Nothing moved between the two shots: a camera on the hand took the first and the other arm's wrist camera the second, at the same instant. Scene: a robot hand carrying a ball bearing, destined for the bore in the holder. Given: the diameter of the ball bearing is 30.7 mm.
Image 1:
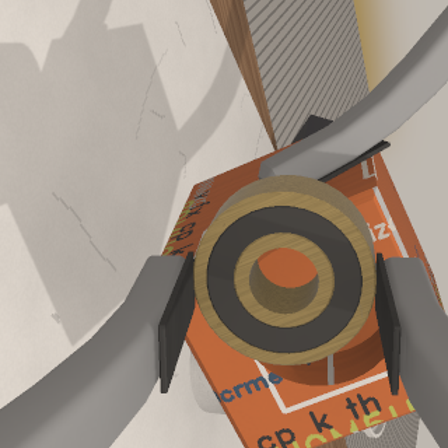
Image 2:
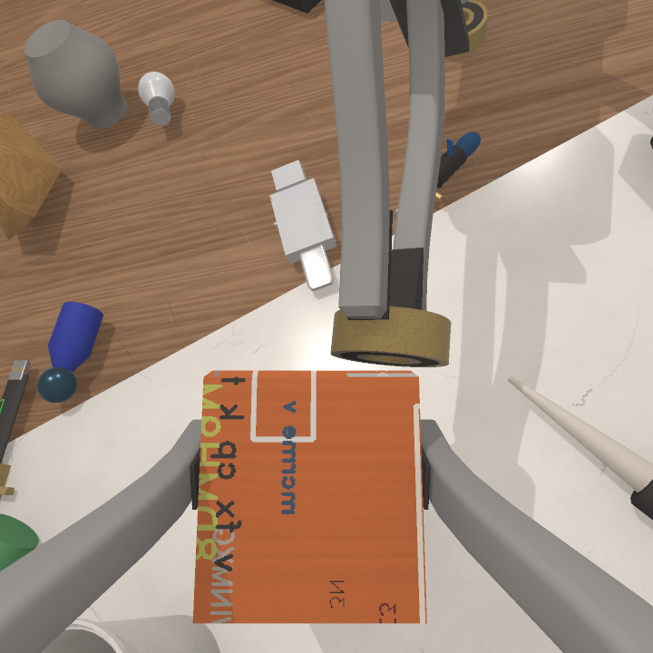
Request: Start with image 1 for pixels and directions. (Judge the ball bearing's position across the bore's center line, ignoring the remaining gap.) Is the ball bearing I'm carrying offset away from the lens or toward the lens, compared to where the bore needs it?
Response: It's offset toward the lens.

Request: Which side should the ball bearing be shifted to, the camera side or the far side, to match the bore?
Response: The far side, 14 mm.

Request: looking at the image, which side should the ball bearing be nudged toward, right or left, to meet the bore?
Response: right

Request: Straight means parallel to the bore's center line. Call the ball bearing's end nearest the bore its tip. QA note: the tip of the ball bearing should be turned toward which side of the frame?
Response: Left

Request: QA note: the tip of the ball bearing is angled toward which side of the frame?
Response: Right

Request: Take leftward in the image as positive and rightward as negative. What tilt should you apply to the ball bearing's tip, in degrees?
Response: 3°

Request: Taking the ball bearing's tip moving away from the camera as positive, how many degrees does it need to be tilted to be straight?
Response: -5°

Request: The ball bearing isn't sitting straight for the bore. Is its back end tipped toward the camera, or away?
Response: Toward
